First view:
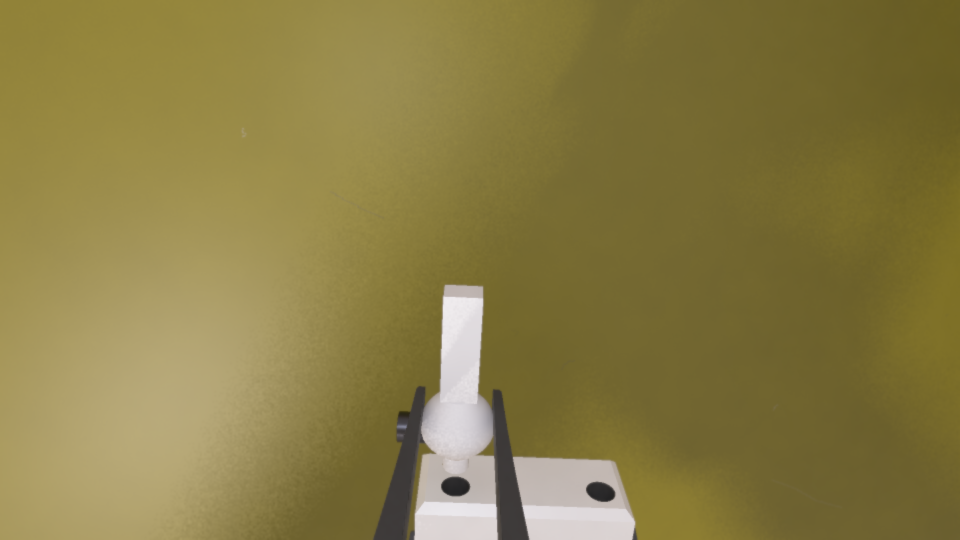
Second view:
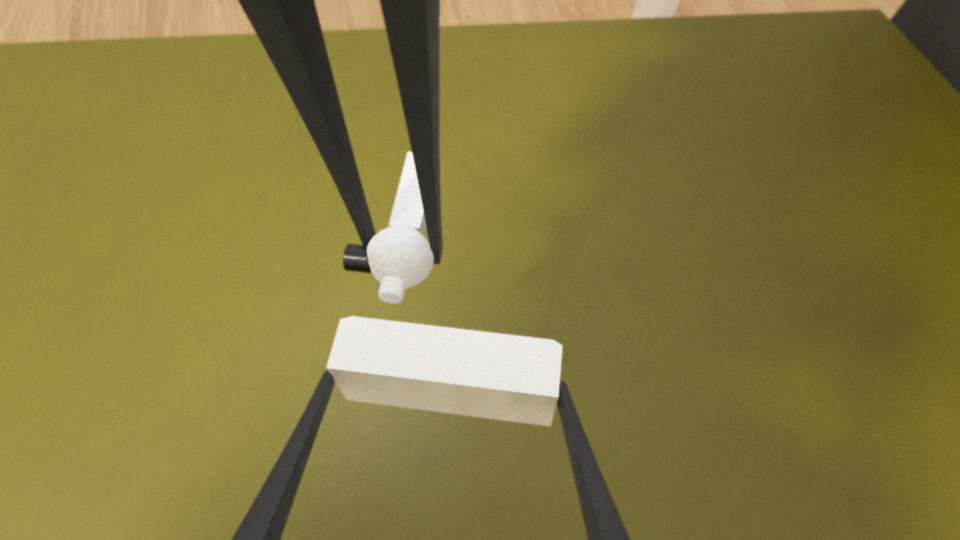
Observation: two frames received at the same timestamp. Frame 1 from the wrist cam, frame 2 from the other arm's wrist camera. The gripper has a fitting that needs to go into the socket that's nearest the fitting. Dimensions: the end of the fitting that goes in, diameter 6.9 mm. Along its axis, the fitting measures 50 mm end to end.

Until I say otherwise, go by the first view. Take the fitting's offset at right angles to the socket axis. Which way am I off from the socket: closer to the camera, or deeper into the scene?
Closer to the camera.
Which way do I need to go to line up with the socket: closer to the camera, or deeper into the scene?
Deeper into the scene.
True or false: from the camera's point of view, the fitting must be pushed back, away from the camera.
True
